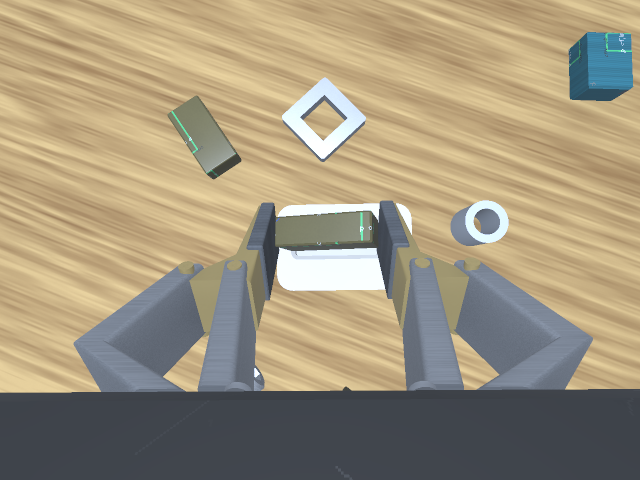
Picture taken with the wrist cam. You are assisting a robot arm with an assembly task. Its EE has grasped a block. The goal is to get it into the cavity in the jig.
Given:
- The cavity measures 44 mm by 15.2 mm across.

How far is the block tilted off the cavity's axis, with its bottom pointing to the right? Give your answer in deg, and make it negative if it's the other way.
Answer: 15.7

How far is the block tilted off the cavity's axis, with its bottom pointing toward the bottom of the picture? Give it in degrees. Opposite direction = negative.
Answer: 2.3

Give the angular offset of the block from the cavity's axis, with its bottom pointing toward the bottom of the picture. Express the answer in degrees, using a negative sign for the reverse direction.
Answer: 2.3
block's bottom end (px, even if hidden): [333, 235]
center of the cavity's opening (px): [337, 240]
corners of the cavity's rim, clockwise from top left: [294, 226], [379, 225], [380, 254], [294, 255]
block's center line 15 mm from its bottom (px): [324, 230]
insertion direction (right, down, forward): [0.02, 0.10, 1.00]
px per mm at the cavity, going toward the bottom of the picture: 1.9

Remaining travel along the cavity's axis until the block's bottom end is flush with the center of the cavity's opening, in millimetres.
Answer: Unclear when looking along the axis: probably 9 to 28 mm. A side view would settle it.
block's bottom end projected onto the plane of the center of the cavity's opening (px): [333, 239]
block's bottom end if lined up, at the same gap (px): [338, 236]
